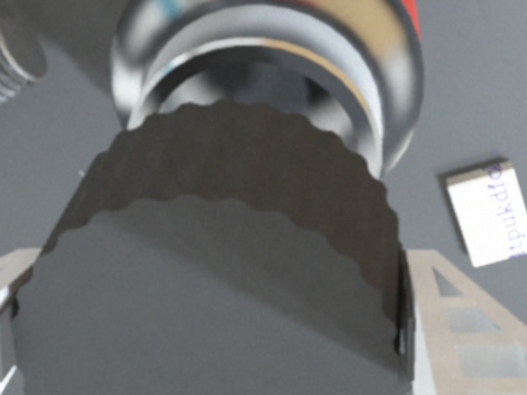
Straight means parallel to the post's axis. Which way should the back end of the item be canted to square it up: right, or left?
It should be canted right.
